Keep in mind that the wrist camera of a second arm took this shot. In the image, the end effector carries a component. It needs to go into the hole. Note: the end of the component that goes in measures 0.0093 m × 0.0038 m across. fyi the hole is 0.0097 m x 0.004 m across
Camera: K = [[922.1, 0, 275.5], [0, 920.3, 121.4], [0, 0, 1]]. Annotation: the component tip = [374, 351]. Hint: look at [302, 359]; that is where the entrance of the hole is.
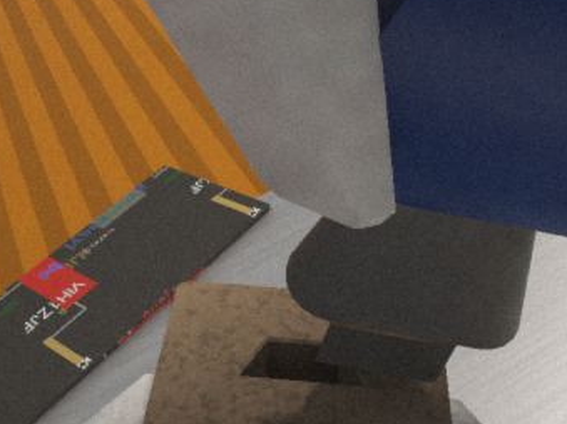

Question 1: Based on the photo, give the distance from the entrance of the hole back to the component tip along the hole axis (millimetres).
2
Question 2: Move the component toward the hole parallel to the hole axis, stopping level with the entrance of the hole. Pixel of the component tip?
[372, 368]
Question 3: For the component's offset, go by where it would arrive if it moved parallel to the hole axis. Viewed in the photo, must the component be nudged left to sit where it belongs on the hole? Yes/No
Yes
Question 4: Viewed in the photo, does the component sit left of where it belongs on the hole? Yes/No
No
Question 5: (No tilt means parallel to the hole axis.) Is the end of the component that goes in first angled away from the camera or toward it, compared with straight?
away
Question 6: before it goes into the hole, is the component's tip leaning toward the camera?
no
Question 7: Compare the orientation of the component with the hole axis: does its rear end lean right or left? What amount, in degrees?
10° right
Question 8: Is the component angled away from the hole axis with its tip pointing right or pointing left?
left
